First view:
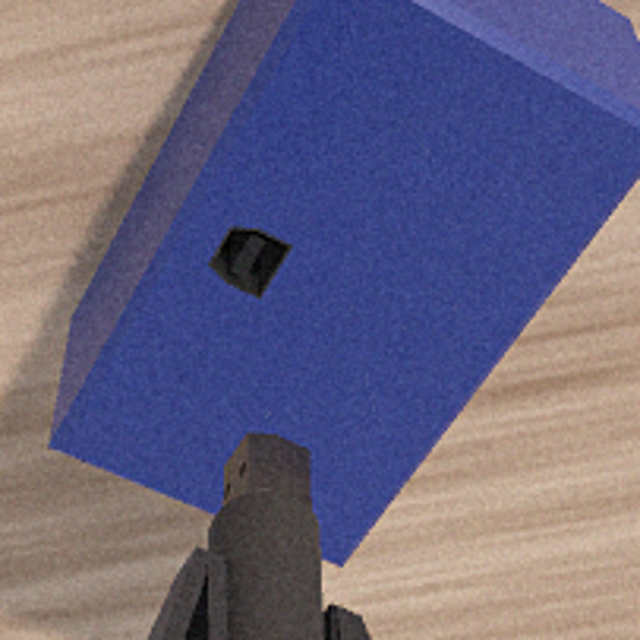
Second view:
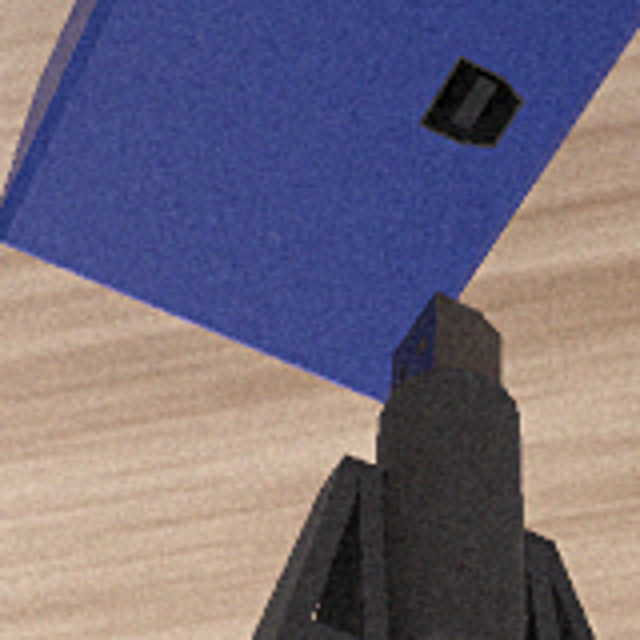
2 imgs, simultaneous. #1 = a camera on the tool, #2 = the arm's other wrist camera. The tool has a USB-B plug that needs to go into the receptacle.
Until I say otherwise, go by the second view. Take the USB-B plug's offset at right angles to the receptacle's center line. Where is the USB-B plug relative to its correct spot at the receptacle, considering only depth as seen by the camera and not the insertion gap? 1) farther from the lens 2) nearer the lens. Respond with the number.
2
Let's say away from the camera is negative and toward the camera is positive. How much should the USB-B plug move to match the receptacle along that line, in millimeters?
-1 mm
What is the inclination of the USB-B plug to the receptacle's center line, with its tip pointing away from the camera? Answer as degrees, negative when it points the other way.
1
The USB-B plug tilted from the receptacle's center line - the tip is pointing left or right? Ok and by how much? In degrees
0 degrees
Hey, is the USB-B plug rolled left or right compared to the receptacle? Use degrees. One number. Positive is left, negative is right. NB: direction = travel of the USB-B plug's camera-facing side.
-1
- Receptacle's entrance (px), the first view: (248, 259)
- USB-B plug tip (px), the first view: (264, 459)
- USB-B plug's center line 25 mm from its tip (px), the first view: (263, 616)
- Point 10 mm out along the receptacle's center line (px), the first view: (247, 300)
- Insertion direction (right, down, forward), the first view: [-0.01, -0.67, 0.74]
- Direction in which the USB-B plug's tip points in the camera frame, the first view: [-0.01, -0.68, 0.73]
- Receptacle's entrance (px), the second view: (474, 107)
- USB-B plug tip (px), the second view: (449, 338)
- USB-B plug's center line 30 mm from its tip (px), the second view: (446, 565)
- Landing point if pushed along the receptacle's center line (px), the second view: (451, 99)
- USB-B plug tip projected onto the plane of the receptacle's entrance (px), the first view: (266, 265)
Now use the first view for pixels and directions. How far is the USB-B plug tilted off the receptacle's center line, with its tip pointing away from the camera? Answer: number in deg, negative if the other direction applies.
-1
